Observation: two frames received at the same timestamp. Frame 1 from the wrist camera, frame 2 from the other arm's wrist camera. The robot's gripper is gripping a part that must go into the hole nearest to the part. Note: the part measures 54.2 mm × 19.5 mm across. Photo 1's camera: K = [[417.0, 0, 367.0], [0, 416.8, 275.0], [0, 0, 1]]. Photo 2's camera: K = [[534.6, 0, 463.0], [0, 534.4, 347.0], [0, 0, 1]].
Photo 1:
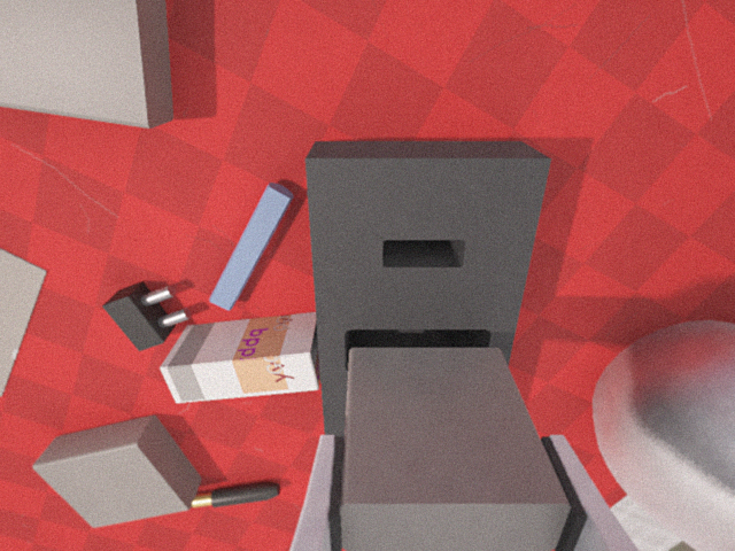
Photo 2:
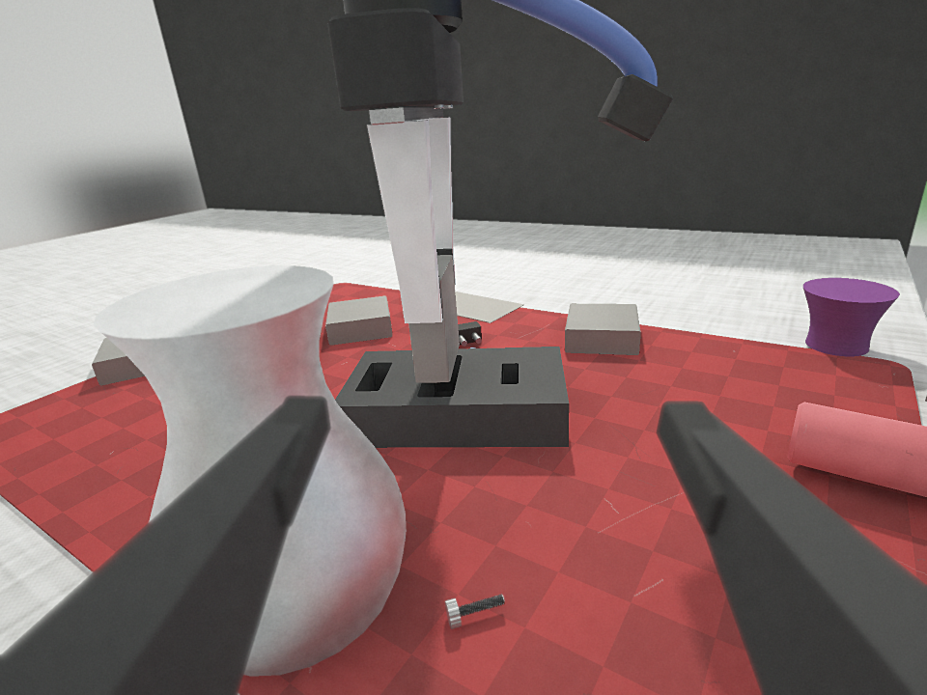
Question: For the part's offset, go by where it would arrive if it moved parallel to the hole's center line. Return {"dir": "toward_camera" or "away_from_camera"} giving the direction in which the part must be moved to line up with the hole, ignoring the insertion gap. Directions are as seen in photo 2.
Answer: {"dir": "away_from_camera"}

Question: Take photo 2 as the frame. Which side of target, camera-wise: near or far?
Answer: Near.
